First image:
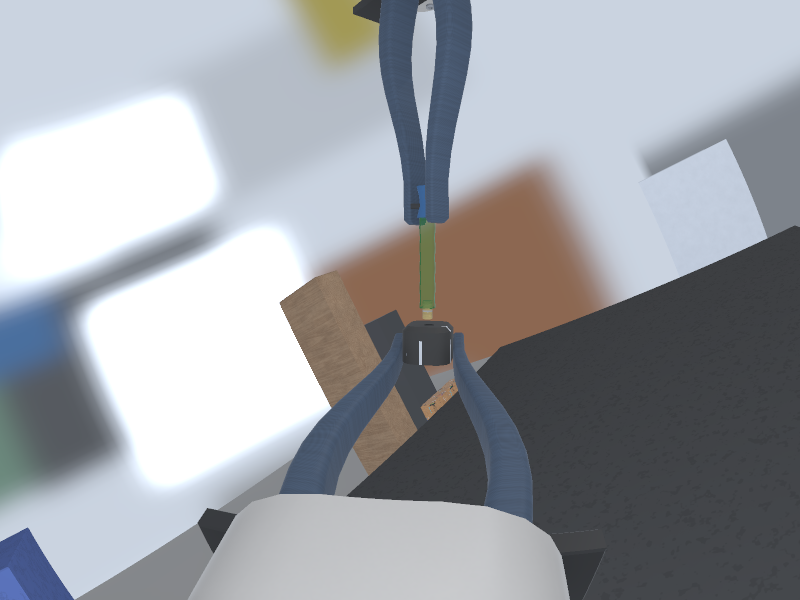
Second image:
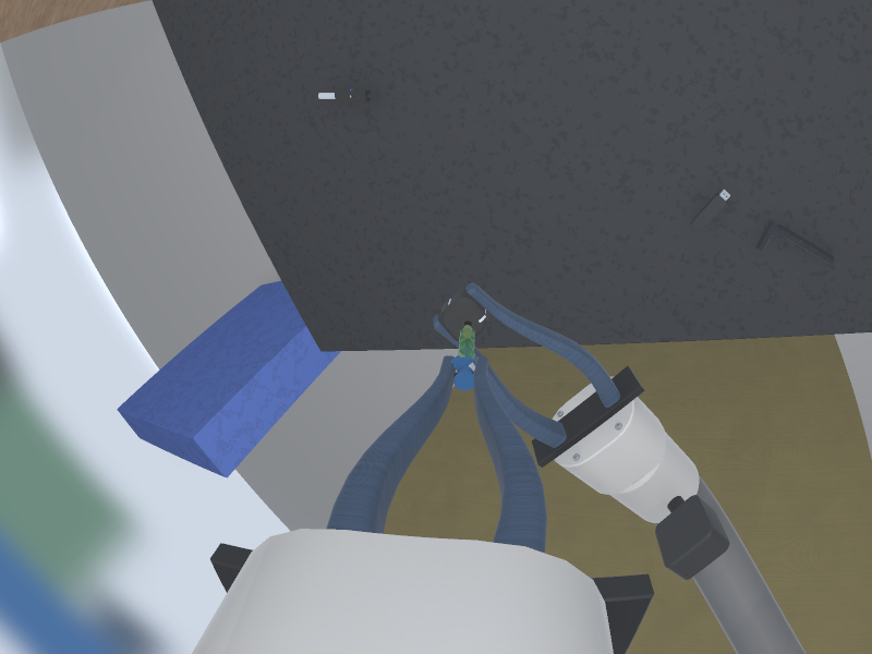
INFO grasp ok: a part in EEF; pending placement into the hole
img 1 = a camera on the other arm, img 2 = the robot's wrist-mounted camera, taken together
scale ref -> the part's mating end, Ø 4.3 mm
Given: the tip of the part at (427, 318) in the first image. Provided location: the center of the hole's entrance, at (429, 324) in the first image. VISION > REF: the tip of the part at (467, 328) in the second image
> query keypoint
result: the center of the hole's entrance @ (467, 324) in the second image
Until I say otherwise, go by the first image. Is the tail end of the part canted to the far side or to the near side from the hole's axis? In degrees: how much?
Near side, 2°

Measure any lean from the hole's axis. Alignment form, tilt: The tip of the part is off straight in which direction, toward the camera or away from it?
The tip is off straight by 2° away from the camera.

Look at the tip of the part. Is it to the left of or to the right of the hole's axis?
Left

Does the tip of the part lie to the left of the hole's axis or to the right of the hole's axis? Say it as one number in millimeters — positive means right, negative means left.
-0.8

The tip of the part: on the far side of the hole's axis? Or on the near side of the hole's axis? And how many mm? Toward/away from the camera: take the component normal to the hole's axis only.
Near side, 0.7 mm
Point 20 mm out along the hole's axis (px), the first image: (429, 278)
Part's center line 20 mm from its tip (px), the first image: (427, 272)
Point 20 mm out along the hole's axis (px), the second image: (466, 339)
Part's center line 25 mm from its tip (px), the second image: (466, 348)
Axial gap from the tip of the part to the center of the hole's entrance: 2.9 mm
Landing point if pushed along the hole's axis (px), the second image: (467, 326)
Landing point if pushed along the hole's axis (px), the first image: (427, 325)
